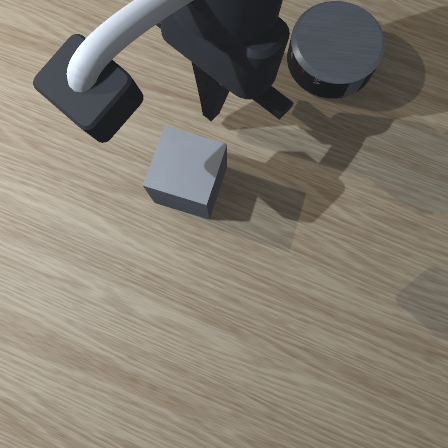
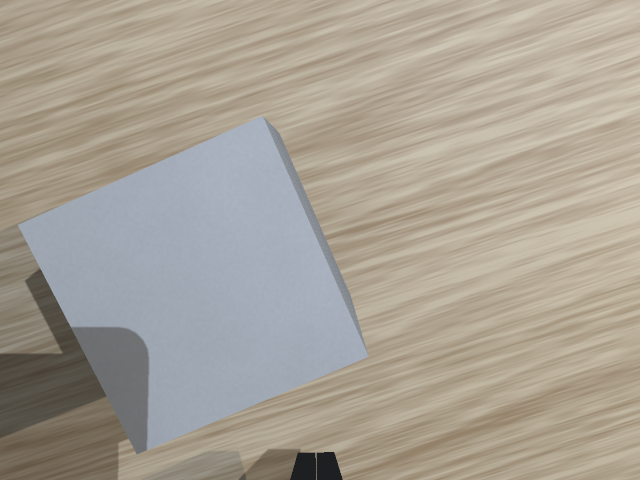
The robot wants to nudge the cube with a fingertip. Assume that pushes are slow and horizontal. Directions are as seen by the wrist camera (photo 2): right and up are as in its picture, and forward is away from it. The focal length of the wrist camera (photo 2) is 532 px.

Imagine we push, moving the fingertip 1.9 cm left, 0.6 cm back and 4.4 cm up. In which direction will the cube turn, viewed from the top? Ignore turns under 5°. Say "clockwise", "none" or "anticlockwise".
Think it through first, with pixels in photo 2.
The push goes from [316, 467] to [244, 308].
In photo 2, it goes mostly up.
The center of mass is at [219, 267]. Projected to the push's height, it's at [222, 264].
The push's line passes through the center of mass.
Pushing up, through the center of mass, slides it with almost no turn.
Answer: none

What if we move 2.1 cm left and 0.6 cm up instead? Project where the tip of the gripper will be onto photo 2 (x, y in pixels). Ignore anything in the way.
[240, 446]

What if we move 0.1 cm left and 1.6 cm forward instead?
[312, 444]
